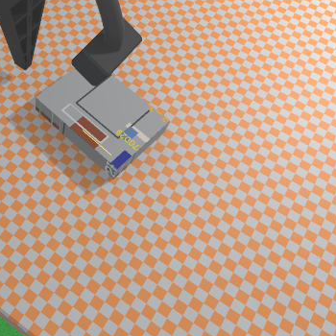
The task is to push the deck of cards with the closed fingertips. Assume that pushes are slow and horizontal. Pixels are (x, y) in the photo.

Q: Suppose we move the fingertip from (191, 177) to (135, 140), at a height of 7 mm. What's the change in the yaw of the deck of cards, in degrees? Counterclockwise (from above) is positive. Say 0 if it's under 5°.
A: 0

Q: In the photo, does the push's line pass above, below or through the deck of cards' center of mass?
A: Through it

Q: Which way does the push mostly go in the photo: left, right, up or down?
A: left
